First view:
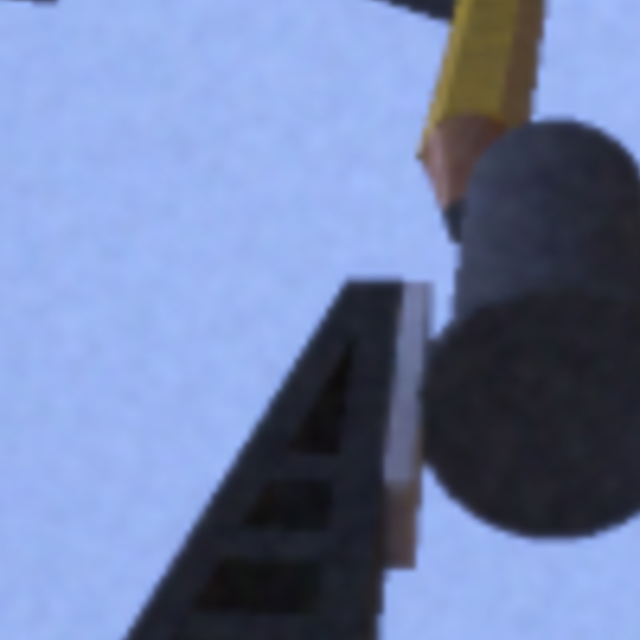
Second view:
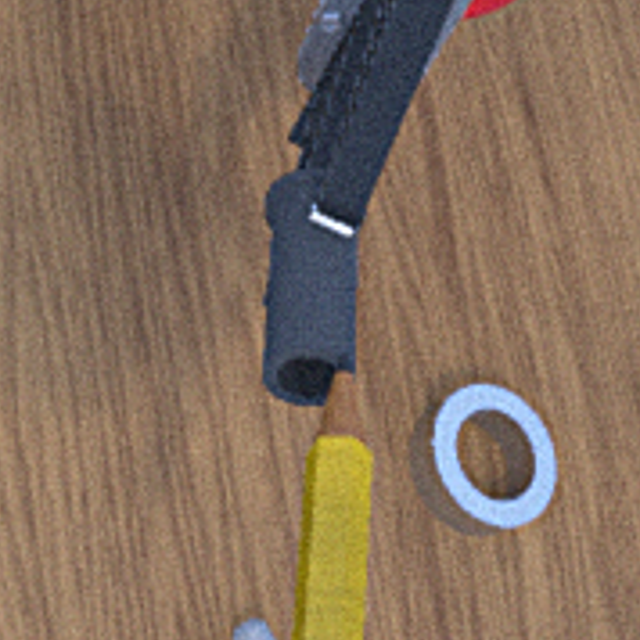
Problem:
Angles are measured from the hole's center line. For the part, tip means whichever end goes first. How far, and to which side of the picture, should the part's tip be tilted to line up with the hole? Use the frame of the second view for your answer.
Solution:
2° to the left
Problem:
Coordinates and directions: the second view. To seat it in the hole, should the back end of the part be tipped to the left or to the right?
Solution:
right
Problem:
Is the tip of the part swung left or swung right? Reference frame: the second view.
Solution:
It's swung right.
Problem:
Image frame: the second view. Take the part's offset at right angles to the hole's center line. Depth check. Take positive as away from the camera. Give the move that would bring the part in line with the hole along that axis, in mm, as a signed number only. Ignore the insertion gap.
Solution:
+6.4
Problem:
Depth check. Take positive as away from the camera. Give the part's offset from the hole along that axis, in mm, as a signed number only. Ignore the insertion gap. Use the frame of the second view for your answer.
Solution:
-6.4
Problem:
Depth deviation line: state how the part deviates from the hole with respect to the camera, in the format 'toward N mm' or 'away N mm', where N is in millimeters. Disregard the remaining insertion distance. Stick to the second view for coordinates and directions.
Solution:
toward 6.4 mm
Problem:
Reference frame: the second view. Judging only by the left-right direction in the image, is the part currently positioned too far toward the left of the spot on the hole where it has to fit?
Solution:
No
